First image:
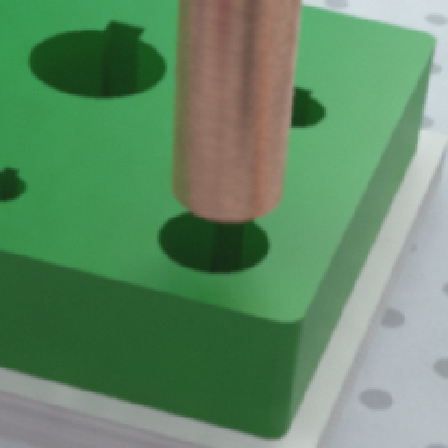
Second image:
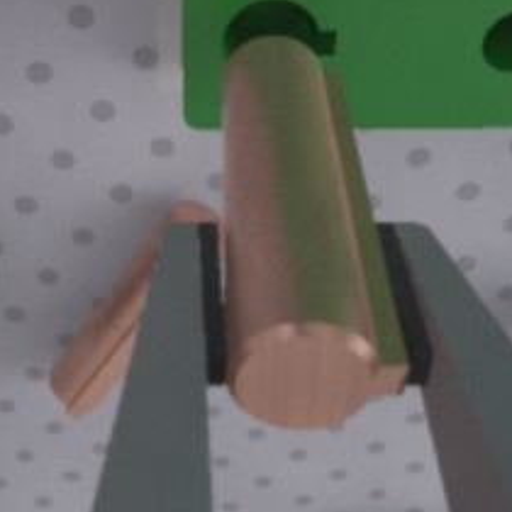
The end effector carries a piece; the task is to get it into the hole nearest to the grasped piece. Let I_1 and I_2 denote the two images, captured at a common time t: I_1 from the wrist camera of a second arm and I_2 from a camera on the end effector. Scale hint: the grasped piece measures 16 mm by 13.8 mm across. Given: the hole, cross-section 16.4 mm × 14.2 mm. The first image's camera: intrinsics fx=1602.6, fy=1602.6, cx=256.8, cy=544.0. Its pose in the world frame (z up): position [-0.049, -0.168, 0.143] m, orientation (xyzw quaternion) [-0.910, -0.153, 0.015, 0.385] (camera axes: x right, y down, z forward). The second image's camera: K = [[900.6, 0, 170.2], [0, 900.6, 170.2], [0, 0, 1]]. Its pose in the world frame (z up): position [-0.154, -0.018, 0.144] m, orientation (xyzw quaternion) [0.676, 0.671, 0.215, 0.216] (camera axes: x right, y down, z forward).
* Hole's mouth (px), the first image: (214, 240)
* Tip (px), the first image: (227, 193)
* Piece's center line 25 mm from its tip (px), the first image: (239, 4)
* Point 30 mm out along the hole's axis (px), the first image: (233, 18)
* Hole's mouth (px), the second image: (271, 43)
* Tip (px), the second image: (271, 77)
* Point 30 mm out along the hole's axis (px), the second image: (294, 163)
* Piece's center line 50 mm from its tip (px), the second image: (299, 340)
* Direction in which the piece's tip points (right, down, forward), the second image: [0.04, -0.57, 0.82]
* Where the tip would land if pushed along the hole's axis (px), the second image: (266, 51)
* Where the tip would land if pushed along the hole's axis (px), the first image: (222, 245)
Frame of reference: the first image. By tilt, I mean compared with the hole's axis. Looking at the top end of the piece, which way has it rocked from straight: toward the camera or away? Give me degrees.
Toward the camera, 2.1°
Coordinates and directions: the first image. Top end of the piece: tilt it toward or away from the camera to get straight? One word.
away
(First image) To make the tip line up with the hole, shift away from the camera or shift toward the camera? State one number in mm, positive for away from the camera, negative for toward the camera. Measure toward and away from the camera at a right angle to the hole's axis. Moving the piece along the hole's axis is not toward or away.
1
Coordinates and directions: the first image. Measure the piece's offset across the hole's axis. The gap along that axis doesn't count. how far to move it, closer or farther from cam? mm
farther, 1 mm
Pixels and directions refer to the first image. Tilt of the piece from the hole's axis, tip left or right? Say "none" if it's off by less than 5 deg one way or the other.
none
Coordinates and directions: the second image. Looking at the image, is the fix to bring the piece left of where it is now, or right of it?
The fix is to bring it right.
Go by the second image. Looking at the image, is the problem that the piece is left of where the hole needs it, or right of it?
It's left of it.
